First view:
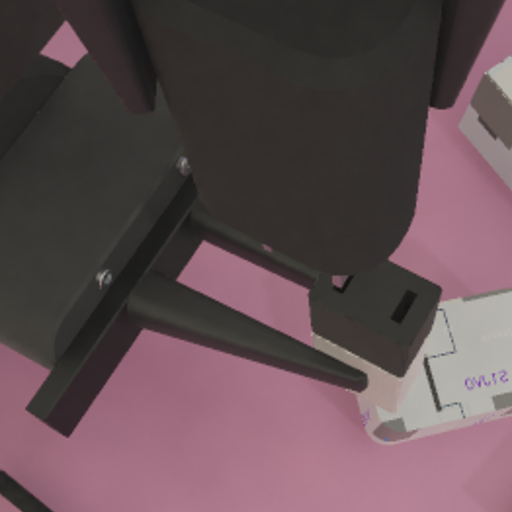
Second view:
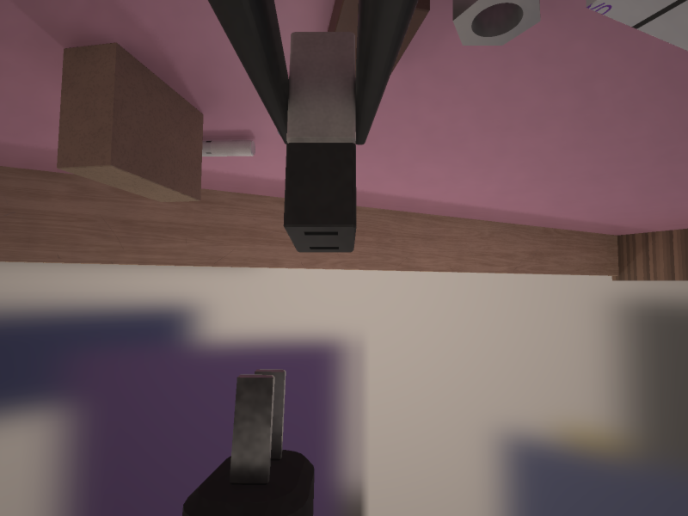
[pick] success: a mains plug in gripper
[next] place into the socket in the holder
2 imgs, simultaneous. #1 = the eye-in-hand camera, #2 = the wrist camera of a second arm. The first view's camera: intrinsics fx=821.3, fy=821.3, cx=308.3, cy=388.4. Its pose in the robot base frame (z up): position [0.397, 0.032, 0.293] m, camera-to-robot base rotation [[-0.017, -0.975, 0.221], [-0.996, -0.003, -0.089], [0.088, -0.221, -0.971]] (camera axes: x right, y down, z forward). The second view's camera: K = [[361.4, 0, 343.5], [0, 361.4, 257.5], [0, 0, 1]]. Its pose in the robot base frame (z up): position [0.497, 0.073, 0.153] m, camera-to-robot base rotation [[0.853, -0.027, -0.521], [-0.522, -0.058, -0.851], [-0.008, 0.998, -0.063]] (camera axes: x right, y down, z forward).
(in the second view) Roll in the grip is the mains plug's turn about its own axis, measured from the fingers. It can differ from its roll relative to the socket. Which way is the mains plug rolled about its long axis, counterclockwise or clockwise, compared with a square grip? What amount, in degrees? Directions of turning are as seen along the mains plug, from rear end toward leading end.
30° clockwise
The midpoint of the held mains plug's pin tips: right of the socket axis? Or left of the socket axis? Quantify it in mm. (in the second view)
11 mm left
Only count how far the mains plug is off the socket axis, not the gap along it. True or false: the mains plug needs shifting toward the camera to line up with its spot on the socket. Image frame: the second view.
False
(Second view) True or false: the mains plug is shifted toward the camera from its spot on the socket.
True
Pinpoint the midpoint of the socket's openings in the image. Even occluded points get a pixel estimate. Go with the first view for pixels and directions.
(375, 291)
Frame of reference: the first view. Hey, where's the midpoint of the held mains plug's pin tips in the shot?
(312, 253)
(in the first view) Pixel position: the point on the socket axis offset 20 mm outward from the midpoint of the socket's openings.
(379, 242)
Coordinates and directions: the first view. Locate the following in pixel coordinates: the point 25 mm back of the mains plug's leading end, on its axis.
(302, 166)
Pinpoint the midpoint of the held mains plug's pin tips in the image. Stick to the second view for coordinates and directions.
(264, 371)
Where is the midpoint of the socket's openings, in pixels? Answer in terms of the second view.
(322, 241)
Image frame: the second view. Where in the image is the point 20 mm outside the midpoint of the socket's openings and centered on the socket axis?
(321, 330)
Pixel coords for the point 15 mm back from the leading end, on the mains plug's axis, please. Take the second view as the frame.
(259, 457)
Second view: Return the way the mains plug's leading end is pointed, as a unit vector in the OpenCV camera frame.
[0.01, -0.97, 0.23]
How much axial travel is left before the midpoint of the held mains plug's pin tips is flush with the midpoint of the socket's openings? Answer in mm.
28 mm
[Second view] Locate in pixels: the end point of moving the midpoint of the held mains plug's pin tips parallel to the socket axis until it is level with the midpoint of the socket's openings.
(270, 233)
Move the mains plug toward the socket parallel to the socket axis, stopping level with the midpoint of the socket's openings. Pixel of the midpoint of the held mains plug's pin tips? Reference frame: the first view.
(317, 320)
